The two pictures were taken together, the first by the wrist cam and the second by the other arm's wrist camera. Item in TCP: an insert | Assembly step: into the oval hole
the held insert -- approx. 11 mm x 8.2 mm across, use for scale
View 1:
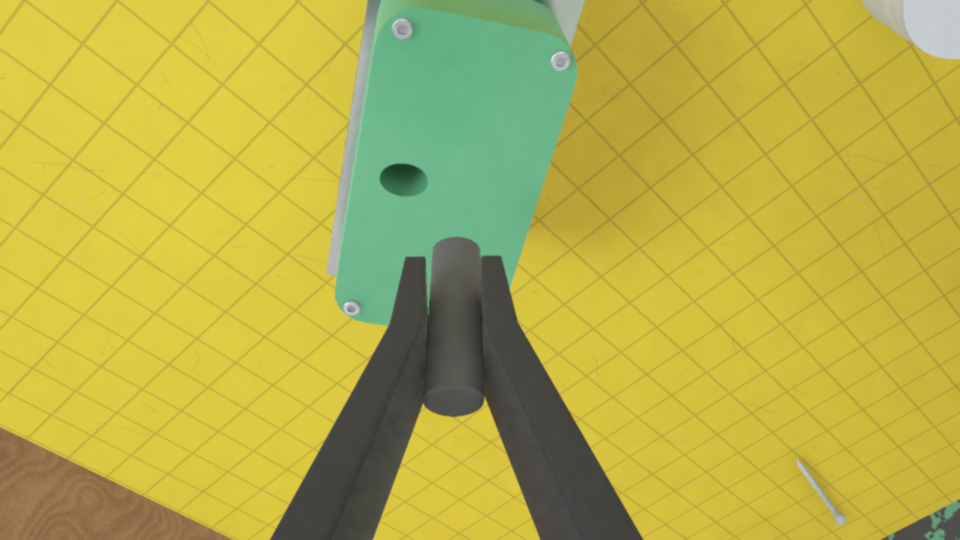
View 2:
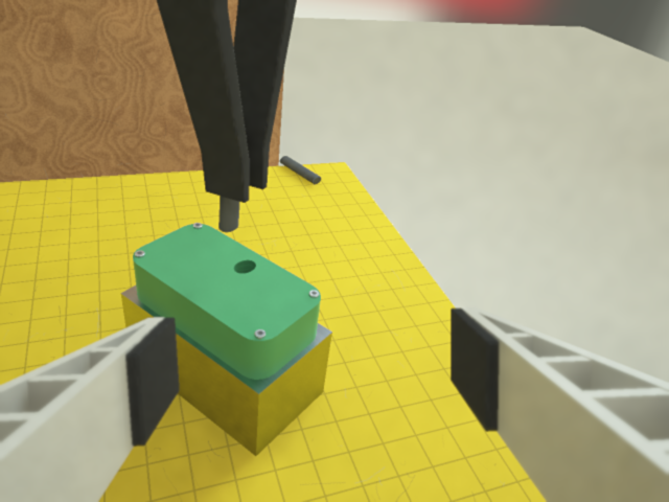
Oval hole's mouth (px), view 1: [403, 180]
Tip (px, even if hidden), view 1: [456, 249]
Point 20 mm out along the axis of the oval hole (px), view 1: [403, 221]
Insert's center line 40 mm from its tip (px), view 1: [454, 368]
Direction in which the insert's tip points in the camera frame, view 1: [-0.01, -0.57, 0.82]
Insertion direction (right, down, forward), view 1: [-0.07, -0.58, 0.81]
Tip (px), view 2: [228, 227]
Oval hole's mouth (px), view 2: [245, 266]
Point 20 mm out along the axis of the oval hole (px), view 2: [245, 234]
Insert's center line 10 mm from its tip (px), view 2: [229, 208]
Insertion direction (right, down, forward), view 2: [-0.11, 0.81, 0.58]
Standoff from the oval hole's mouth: 29.6 mm
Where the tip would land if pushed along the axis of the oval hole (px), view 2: [228, 278]
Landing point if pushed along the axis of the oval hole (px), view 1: [450, 185]
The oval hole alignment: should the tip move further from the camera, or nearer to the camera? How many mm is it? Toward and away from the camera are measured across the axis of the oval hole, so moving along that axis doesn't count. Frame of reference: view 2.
Further, 9.1 mm
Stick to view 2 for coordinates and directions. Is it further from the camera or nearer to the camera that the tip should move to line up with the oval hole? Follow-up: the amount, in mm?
Further, 9.1 mm
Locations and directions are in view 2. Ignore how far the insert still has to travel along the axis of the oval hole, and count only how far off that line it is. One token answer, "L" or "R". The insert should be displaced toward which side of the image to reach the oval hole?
R
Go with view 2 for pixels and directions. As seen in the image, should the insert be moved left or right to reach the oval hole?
Right
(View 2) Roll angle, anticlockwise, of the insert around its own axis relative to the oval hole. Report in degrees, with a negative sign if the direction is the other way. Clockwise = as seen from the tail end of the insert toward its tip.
13.0
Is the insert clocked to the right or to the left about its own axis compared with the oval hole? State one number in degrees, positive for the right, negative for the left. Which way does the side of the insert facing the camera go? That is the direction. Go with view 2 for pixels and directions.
13.0
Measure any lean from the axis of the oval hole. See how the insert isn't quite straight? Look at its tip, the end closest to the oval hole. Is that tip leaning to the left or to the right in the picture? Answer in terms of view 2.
Left
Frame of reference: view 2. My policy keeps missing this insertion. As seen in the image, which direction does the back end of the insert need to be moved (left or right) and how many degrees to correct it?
Left, 2.5 degrees
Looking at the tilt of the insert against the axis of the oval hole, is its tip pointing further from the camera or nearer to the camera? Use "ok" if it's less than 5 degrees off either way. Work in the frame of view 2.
ok
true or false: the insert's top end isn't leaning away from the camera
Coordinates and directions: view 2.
false
